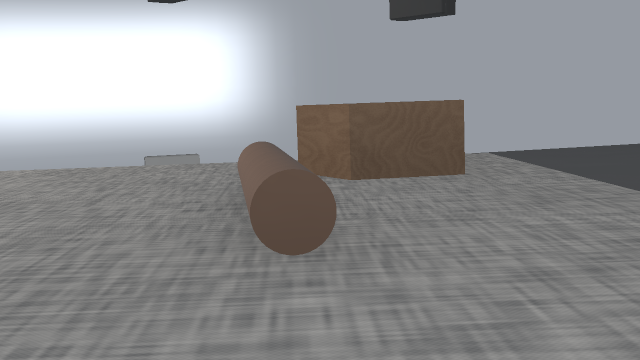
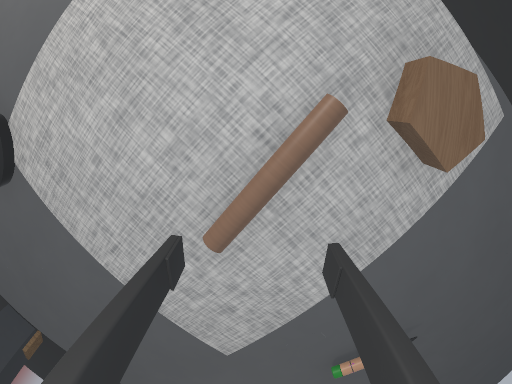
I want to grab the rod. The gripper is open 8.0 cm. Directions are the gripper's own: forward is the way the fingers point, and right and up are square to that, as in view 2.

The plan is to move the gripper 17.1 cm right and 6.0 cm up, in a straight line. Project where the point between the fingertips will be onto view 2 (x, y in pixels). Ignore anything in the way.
[498, 174]

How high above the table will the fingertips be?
5.9 cm

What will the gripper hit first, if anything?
Nothing

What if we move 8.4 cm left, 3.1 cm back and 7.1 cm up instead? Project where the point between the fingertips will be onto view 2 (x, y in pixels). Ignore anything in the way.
[64, 130]

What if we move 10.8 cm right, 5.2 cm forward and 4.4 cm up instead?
[398, 170]
